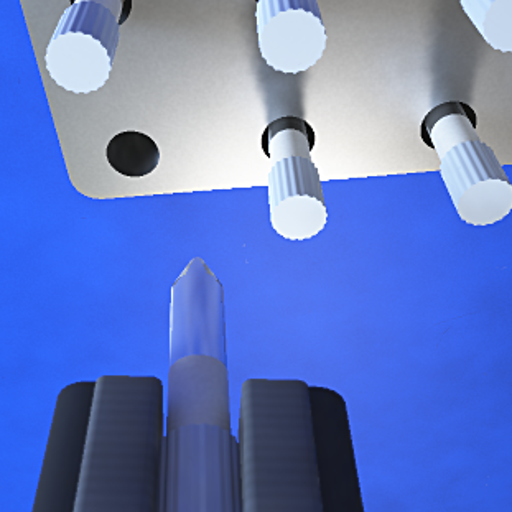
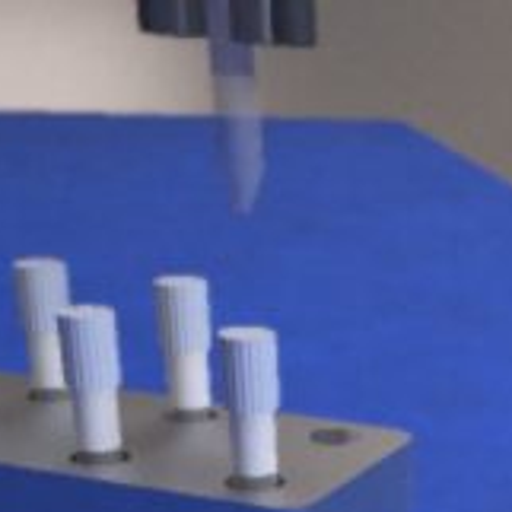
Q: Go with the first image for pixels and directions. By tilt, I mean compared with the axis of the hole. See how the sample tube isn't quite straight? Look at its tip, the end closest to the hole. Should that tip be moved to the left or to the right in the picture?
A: Right

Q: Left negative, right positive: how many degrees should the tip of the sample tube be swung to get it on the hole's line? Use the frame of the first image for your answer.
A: 2°

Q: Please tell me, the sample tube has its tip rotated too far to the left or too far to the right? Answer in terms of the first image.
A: Too far to the left.

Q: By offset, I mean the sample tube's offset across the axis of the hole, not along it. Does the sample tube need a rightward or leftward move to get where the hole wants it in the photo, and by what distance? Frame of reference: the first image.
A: Leftward, 14.6 mm

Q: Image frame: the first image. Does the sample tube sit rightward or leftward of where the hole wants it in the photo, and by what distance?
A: Rightward, 14.6 mm

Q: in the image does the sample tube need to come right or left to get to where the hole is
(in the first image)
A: left

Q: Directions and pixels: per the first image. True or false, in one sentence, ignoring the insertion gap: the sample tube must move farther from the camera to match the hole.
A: True, it must move farther from the camera.

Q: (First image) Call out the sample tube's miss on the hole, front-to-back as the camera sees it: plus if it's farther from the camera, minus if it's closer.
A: -8.3 mm
